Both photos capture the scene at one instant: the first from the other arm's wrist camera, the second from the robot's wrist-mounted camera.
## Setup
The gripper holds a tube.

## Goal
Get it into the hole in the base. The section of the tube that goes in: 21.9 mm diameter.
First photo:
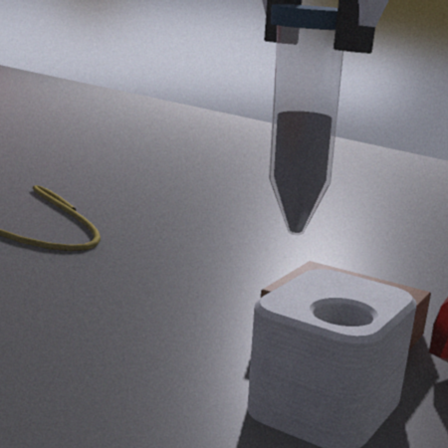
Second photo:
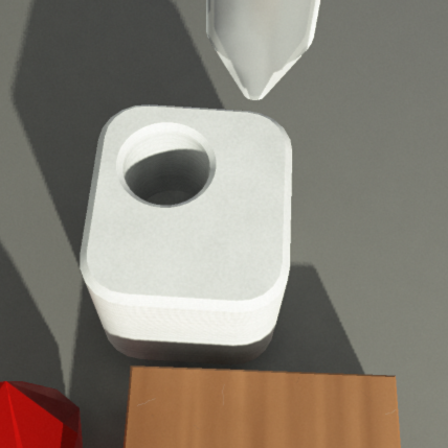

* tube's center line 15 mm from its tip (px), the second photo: [258, 43]
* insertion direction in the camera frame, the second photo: [-0.02, 0.42, 0.91]
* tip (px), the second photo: [254, 90]
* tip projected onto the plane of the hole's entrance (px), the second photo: [248, 155]
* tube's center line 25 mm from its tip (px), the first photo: [301, 165]
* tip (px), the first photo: [295, 232]
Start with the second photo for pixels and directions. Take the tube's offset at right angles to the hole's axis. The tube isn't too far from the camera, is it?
Yes, it is.
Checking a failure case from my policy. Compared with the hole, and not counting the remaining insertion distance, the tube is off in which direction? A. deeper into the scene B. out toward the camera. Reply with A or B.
A
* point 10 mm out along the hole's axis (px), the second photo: [164, 142]
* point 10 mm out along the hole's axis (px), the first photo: [346, 286]
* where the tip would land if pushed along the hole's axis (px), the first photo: [289, 300]
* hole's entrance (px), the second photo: [166, 163]
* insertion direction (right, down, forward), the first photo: [-0.08, 0.91, 0.41]
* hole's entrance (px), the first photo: [343, 311]
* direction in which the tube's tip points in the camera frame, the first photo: [-0.06, 0.90, 0.44]
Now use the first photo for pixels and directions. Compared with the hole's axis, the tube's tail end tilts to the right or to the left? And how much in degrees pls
1 deg left
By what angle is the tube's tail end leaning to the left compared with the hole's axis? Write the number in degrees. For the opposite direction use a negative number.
1
